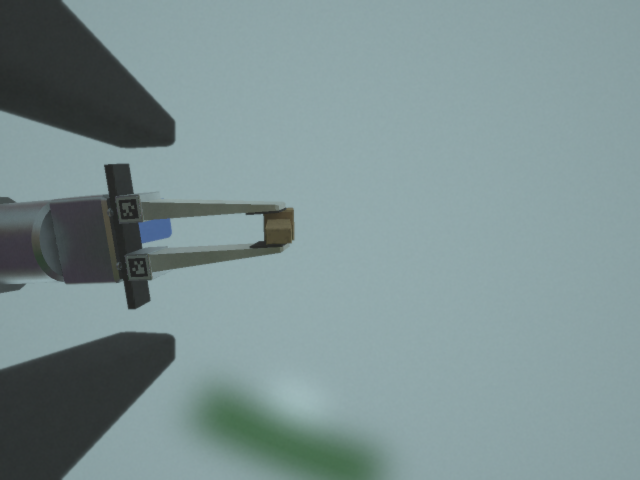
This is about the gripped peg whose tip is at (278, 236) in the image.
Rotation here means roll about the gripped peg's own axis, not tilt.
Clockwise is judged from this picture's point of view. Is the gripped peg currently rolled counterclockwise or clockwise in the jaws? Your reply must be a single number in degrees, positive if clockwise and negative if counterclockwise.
4.5
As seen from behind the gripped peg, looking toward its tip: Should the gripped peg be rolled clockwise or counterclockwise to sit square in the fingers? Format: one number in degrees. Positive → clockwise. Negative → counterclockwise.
4.5
